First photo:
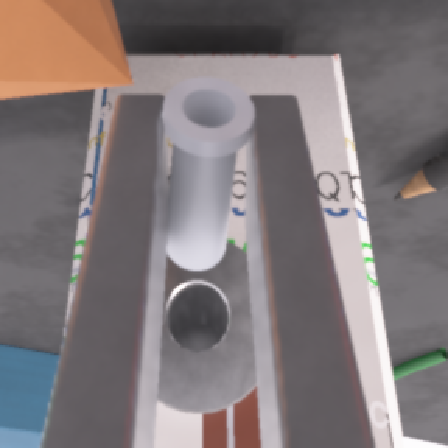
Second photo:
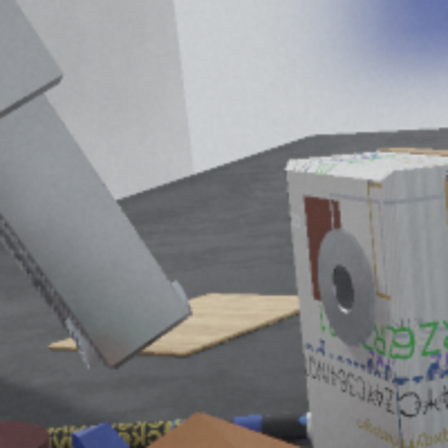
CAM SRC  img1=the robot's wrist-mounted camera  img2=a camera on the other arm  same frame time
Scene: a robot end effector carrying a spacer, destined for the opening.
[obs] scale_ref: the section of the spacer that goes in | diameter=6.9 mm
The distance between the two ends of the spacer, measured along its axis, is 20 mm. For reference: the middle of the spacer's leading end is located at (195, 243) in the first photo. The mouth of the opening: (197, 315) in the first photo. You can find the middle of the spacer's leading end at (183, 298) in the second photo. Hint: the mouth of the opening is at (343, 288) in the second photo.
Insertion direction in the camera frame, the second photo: [0.83, -0.18, 0.52]
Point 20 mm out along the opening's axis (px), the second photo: (246, 304)
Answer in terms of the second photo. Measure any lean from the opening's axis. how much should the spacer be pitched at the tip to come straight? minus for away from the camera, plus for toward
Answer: -8°
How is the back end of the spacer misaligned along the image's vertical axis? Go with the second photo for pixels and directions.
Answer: Tilted down
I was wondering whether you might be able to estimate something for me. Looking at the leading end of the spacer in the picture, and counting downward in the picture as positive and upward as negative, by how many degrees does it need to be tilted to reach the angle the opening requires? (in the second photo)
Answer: +14°
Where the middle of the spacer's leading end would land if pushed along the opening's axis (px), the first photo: (197, 337)
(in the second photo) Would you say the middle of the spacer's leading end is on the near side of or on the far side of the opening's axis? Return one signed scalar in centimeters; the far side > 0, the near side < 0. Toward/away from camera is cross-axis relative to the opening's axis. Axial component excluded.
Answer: -0.05
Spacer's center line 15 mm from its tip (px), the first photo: (205, 145)
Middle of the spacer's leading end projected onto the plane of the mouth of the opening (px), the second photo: (341, 274)
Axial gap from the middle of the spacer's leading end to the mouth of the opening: 3.16 cm
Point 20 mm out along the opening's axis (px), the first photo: (196, 259)
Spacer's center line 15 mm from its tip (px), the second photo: (105, 332)
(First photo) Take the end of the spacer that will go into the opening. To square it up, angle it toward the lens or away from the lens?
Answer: Away from the lens
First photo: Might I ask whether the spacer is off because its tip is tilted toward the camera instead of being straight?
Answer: Yes
